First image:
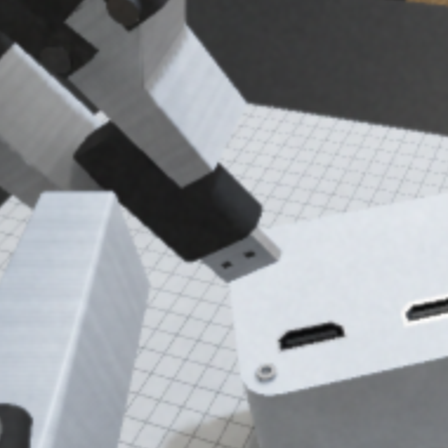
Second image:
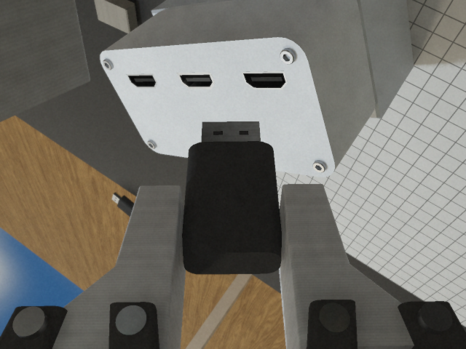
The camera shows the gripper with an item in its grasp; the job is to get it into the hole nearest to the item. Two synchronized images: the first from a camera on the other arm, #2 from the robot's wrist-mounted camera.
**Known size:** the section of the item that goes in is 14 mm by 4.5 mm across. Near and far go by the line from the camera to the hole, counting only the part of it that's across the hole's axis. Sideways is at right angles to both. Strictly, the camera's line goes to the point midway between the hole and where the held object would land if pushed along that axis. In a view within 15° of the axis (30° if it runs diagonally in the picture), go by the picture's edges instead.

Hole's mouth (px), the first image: x=311, y=335
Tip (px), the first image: x=256, y=265
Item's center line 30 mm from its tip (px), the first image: x=145, y=160
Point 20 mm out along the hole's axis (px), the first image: x=301, y=272
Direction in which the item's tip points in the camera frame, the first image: [0.59, 0.67, 0.44]
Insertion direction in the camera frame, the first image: [0.06, 0.77, 0.64]
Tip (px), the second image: x=230, y=127
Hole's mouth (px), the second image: x=264, y=80
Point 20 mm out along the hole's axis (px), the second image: x=228, y=118
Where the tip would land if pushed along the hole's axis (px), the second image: x=285, y=69
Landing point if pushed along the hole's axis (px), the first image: x=275, y=356

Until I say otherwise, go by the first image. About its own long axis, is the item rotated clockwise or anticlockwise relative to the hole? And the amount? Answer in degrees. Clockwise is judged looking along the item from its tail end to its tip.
Clockwise, 22.8°

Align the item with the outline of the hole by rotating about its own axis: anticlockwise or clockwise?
Anticlockwise

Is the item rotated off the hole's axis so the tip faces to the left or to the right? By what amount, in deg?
Right, 30.9°

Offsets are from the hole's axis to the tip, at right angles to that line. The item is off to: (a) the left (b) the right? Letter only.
a

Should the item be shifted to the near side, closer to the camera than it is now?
No

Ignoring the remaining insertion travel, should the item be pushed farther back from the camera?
Yes.

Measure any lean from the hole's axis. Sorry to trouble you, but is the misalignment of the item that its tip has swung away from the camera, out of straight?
No

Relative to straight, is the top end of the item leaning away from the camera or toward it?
It leans 13.8 degrees away from the camera.
